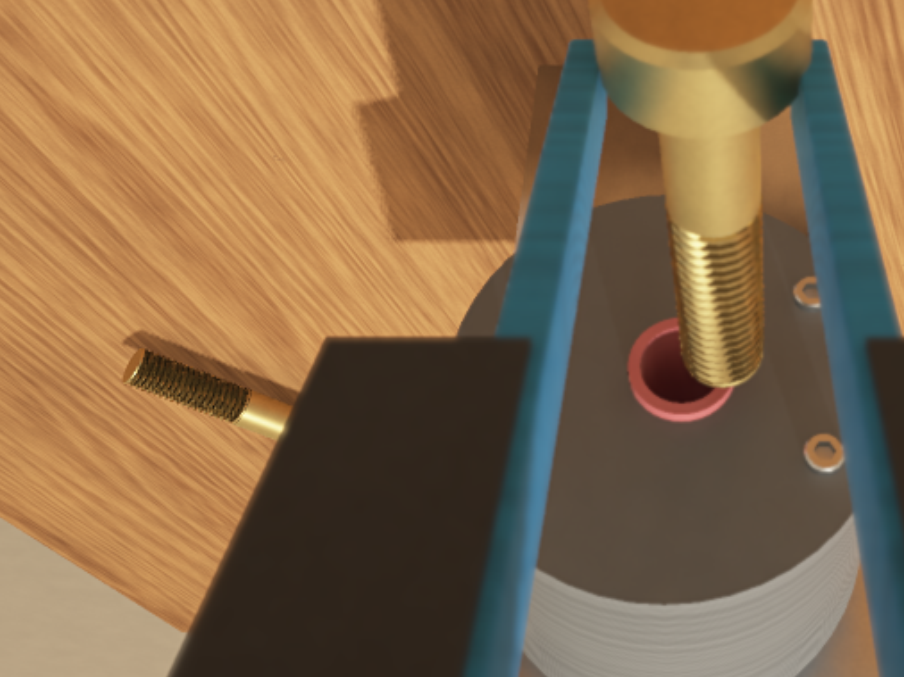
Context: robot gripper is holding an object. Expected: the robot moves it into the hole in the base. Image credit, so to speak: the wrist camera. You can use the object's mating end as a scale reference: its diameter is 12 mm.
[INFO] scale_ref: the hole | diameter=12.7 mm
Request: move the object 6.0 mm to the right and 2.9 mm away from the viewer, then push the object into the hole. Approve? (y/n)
No. That move goes the wrong way. Tilt the object's tail end 3° to the right, pivoting on its leading end. Shift the object 6.0 mm to the left and 2.9 mm away from the viewer. Then slide it straight in.
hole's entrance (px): (682, 364)
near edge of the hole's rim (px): (681, 403)
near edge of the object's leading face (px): (723, 388)
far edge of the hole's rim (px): (682, 327)
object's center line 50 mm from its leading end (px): (709, 127)
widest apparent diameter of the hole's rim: 84 px
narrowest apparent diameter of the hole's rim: 75 px
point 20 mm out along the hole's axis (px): (680, 289)
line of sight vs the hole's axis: 30°
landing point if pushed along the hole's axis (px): (722, 382)
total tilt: 3°
